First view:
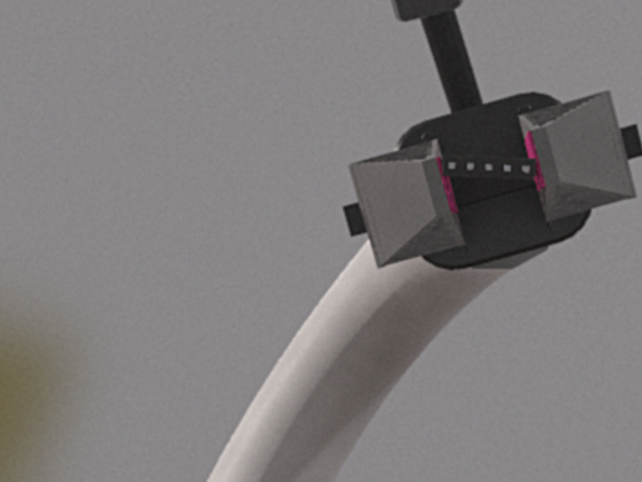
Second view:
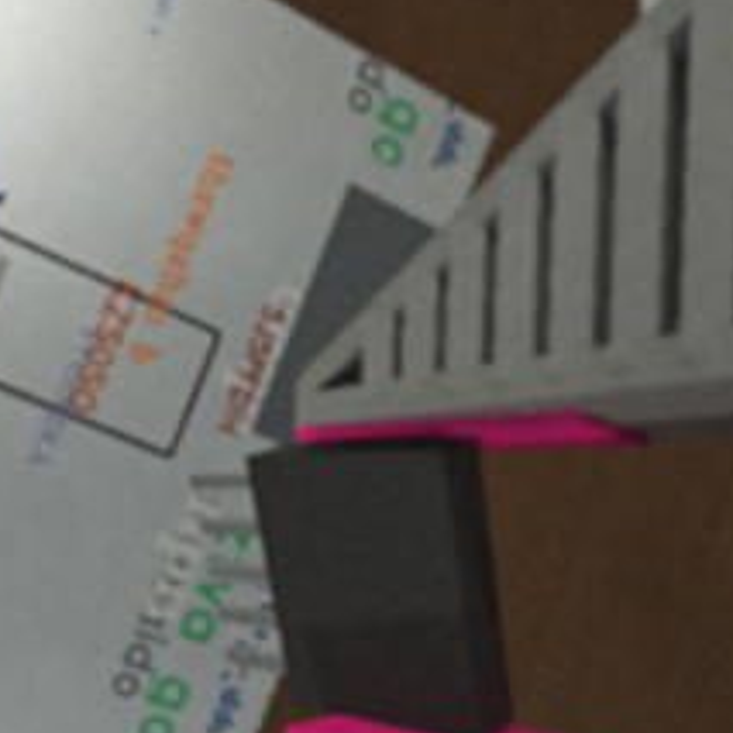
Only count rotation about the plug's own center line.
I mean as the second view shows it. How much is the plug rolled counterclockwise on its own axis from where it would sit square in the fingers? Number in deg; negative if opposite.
18

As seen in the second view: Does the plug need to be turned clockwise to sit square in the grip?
yes
